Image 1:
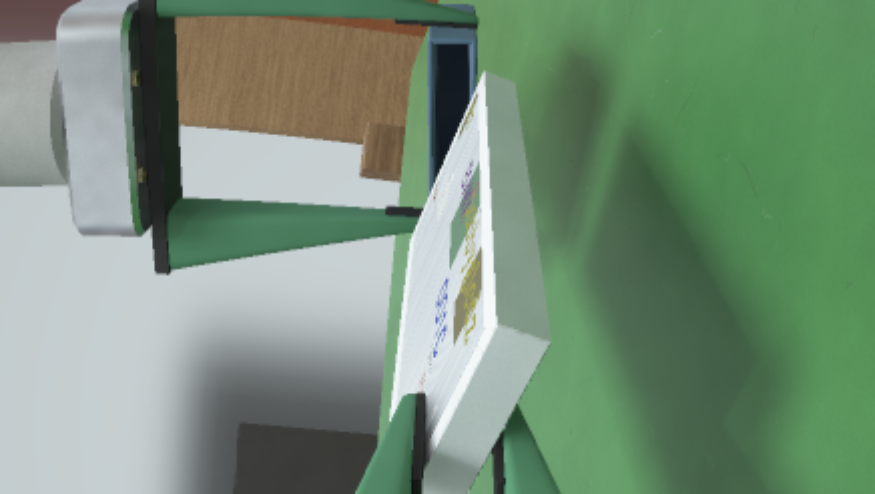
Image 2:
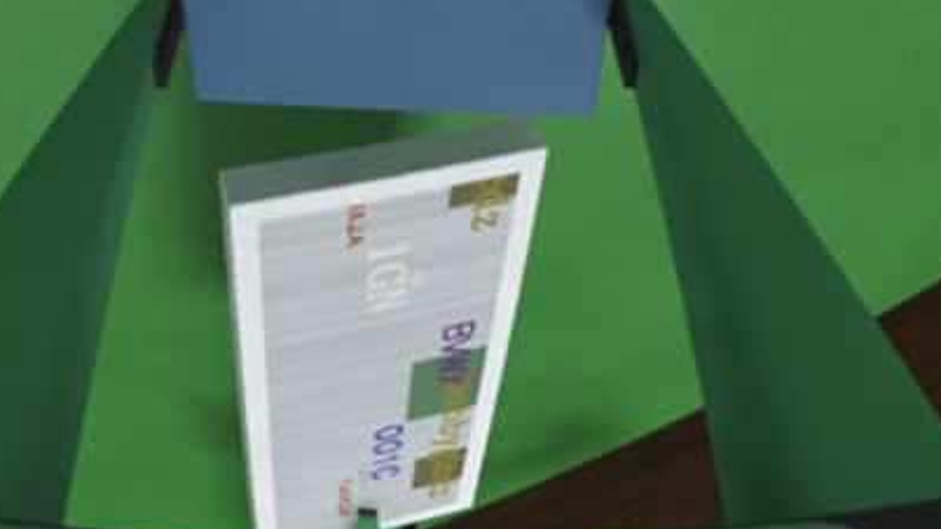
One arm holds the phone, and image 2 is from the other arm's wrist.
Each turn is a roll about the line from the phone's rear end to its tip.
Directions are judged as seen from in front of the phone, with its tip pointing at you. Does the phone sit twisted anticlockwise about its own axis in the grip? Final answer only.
Yes
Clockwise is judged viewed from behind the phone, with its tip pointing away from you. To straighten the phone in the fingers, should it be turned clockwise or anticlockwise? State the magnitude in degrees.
Anticlockwise, 22 degrees
